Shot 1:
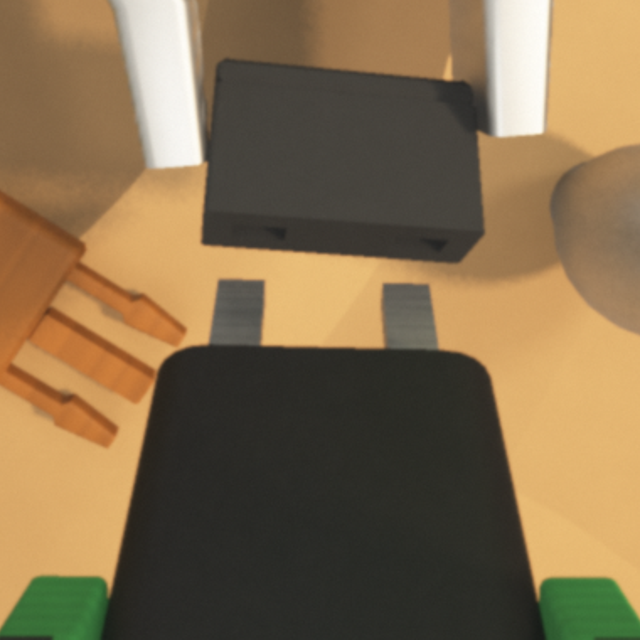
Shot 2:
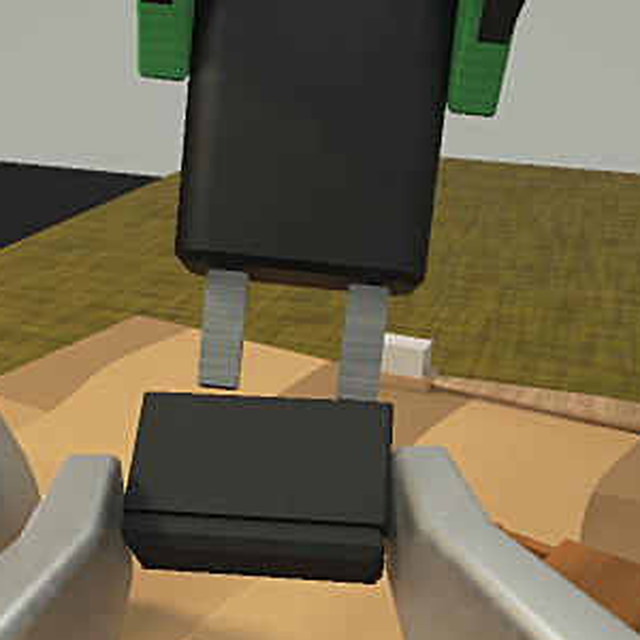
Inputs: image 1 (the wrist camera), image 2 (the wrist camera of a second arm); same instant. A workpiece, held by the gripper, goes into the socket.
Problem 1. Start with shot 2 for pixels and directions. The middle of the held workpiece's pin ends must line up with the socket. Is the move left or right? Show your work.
Leading end at [286, 396], socket at [270, 418]
Gap along the axis ≈ 6.1 mm
Pushed straight in, it lands at [282, 430]
Its miss has a component of 13.4 px right
Scale that way ≈ 6.47 px/mm
Offset = 13.4 / 6.47 = 2.1 mm
So: left
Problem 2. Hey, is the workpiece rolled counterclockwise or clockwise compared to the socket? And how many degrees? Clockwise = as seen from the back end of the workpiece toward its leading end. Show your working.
Across its leading end, its midline runs from [198, 386] to [375, 405]
Matched to the socket, that would run from [200, 387] to [375, 405]
So it's rolled about 7° counterclockwise
So: counterclockwise, 7°
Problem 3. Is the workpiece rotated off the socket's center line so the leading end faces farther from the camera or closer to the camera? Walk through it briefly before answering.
Leading end at [286, 396]
50 mm back along its center line: [320, 63]
If it were straight, that would be at [315, 155]
The difference has a component of 121.2 px closer to the camera
At about 4.9 px/mm, that's 121.2 / 4.9 = 24.7 mm
Its back end leans asin(24.7 / 50) = 30° that way, so its leading end points farther from the camera
So: farther
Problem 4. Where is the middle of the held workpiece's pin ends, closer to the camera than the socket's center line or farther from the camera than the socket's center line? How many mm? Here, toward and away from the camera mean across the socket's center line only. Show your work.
Shot 2: leading end at [286, 396], socket at [270, 418]
Shot 1: leading end at [323, 289], socket at [339, 238]
Let g be the gap along the axis, d the offset away from shot 2's camera, and s the offset to the right in shot 2
s ≈ 2.1 mm
In shot 2 it looks 3.8 mm out along the axis: 0.87 g - 0.49 d = 3.8
In shot 1 it looks 6.9 mm out along the axis: 0.93 g + 0.36 d = 6.9
Solving: g = 6.2 mm, d = 3.2 mm
So: farther, 3.2 mm
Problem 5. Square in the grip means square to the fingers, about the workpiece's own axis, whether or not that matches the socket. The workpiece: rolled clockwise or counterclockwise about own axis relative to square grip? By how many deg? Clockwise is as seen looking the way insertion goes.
clockwise, 2°
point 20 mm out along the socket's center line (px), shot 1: [337, 389]
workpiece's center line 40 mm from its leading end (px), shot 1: [323, 575]
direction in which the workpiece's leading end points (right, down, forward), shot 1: [0.00, -0.54, 0.84]
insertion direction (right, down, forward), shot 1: [0.02, -0.88, 0.47]
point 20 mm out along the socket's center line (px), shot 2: [284, 310]
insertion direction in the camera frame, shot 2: [-0.10, 0.92, -0.37]
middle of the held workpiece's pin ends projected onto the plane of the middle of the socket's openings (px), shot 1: [324, 247]
